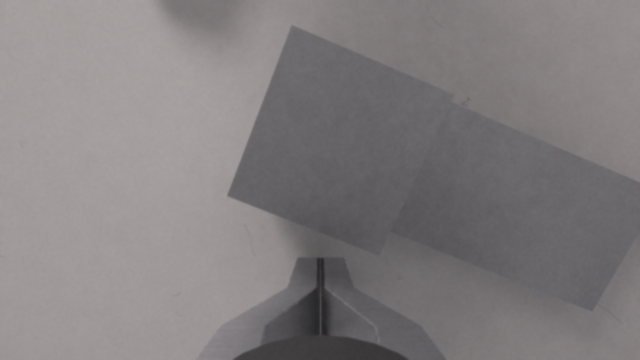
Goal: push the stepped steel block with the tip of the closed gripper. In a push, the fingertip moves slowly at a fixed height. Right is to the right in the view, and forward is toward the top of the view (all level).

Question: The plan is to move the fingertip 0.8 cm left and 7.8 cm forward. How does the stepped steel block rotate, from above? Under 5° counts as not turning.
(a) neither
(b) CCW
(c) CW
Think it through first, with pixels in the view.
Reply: The push goes from [320, 284] to [295, 44].
In the view, it goes mostly up.
The center of mass is at [402, 162]. Projected to the push's height, it's at [397, 157].
The push's line passes left of the center of mass.
Pushing up, left of the center of mass, turns it clockwise.
Answer: c

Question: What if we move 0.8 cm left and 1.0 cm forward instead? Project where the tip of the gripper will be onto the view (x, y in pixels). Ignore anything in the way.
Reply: [295, 258]

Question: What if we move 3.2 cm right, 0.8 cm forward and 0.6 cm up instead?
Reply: [419, 268]
